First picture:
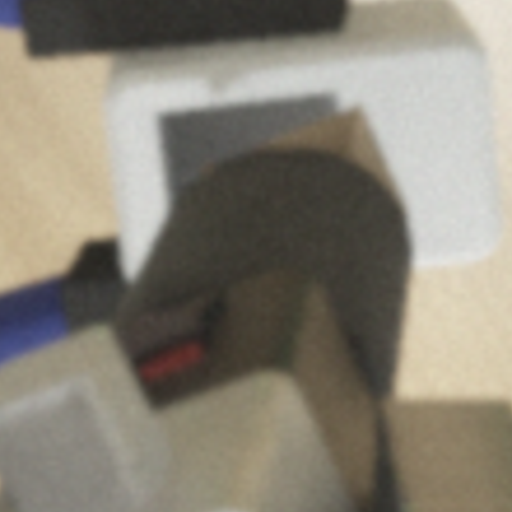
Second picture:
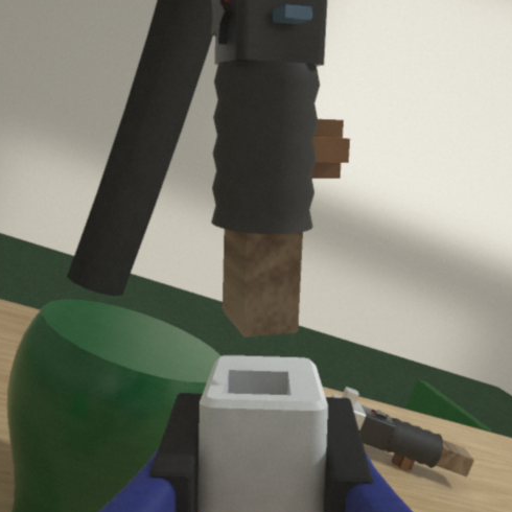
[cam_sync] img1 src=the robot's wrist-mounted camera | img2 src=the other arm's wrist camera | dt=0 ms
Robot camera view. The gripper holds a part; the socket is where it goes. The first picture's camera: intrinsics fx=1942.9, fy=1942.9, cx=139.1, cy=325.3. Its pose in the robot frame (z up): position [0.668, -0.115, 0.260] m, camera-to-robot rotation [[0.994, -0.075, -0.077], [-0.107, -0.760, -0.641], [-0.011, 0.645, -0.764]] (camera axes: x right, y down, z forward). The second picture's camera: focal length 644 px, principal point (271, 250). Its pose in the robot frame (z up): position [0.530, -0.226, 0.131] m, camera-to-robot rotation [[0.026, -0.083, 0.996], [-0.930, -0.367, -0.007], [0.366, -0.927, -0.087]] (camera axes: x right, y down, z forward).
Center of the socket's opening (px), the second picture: (257, 381)
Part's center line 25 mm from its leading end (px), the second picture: (262, 210)

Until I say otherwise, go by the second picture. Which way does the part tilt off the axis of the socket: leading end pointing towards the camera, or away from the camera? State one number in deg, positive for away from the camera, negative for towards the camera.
9

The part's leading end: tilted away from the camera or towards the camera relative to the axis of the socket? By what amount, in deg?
9° away

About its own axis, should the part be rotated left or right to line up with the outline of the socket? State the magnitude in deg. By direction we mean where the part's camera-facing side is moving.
19° left

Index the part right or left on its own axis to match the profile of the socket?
Left
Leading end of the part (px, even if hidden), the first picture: (304, 188)

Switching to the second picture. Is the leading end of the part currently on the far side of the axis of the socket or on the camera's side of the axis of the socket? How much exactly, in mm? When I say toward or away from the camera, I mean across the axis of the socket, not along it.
5 mm to the far side

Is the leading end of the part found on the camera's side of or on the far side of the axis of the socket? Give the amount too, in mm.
5 mm to the far side
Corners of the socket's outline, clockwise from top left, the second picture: (228, 369), (288, 371), (291, 395), (222, 393)
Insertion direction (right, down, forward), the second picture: [-0.03, 1.00, 0.06]
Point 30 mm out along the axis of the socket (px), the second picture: (261, 241)

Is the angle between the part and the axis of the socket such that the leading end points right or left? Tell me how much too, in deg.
0°

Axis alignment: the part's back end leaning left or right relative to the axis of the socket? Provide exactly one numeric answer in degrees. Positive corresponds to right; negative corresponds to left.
0
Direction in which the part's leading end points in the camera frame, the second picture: [-0.04, 0.98, 0.21]
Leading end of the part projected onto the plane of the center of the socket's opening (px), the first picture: (297, 156)
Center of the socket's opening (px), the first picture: (252, 163)
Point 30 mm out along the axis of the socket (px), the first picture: (264, 252)
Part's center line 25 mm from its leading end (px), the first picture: (277, 274)
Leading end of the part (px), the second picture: (258, 322)
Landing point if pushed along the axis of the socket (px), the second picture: (256, 376)
